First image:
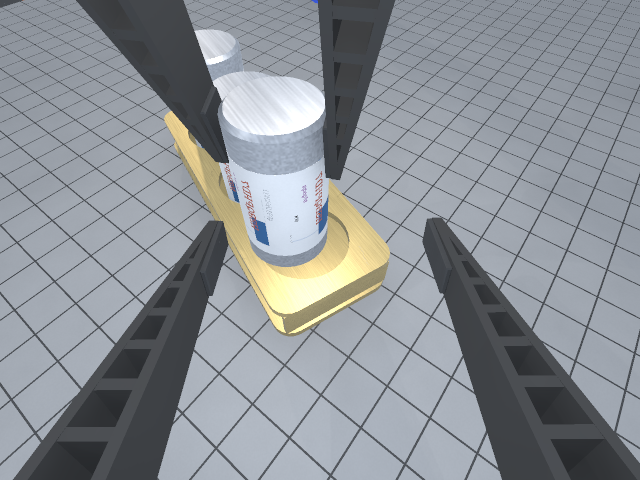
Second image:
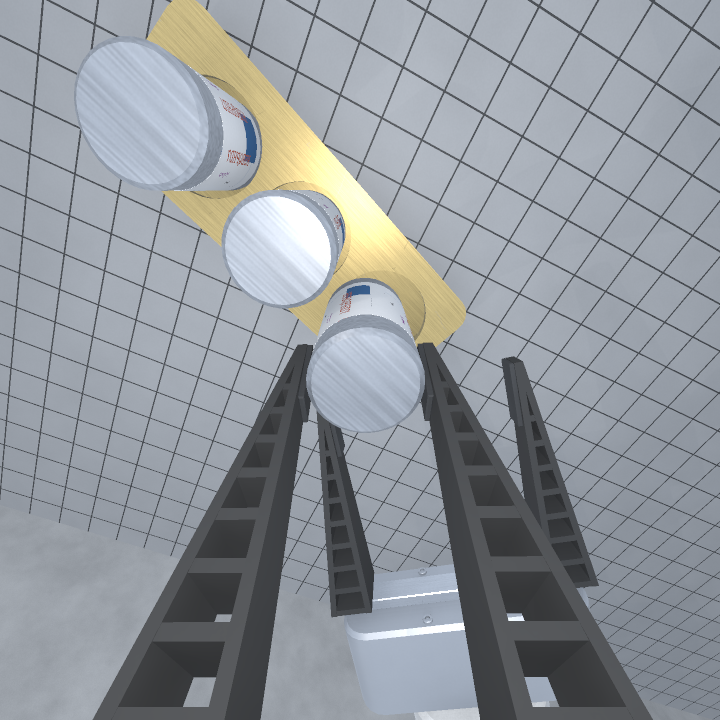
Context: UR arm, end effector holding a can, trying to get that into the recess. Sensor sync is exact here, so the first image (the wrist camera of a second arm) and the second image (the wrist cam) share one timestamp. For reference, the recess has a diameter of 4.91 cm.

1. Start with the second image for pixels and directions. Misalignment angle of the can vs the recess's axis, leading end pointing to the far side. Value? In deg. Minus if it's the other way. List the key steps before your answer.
If it were straight, the can would be seen about 18° from end-on
It's seen about 18° from end-on
Its rear end leans 18 - 18 = 0°
=> 0

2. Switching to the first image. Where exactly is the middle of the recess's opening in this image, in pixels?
[304, 239]

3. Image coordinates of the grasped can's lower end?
[288, 236]

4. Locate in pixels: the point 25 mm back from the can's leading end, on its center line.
[285, 205]

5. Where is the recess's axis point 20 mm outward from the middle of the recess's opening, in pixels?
[302, 215]

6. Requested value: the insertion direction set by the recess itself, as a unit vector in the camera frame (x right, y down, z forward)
[0.00, 0.61, 0.79]

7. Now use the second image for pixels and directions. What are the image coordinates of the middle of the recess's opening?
[380, 315]

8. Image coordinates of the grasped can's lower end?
[364, 315]

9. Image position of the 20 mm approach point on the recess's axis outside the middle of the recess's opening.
[382, 328]

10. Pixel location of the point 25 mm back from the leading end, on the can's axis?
[364, 331]

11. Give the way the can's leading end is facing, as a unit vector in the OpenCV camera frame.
[0.01, -0.41, 0.91]

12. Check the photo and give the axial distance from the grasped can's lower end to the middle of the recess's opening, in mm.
0.1

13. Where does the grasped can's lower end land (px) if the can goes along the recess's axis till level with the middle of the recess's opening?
[364, 315]

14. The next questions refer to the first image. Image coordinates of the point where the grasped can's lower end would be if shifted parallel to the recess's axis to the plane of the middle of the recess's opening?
[288, 236]

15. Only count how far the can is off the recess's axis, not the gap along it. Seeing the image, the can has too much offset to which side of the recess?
The left

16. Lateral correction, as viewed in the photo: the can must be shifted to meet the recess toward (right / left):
Right
